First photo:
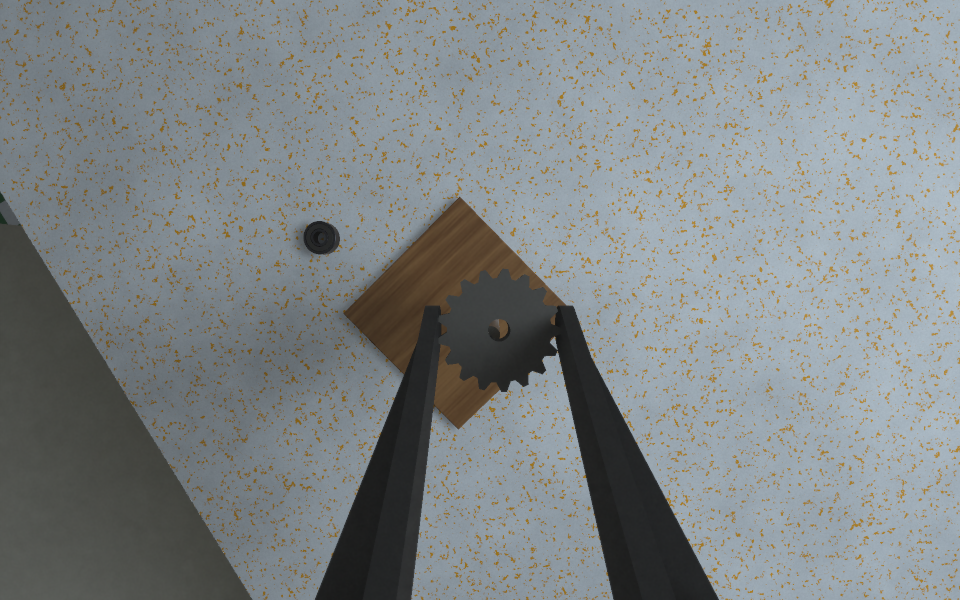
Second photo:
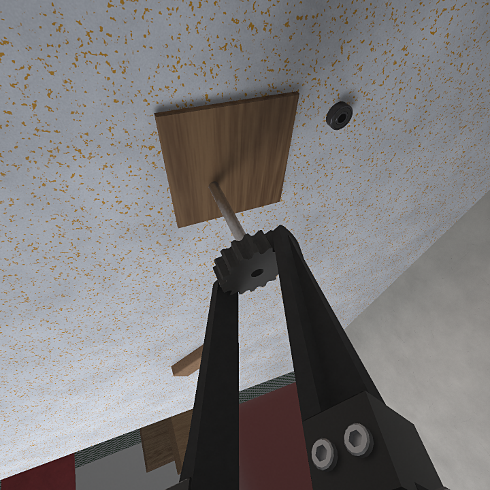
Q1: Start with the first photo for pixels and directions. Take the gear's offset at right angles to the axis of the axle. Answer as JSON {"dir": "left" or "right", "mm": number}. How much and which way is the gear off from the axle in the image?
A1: {"dir": "right", "mm": 3}

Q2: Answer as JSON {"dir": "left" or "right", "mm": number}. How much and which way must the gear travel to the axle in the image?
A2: {"dir": "left", "mm": 3}

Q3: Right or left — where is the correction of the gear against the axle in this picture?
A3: Left

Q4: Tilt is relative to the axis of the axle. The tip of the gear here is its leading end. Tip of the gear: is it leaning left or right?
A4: Left.

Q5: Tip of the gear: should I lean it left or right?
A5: Right.

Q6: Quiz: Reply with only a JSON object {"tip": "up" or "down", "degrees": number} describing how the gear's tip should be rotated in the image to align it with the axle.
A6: {"tip": "up", "degrees": 3}

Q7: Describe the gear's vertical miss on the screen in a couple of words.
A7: Too far up

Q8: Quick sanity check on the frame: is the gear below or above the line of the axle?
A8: Above

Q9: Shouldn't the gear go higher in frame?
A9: No
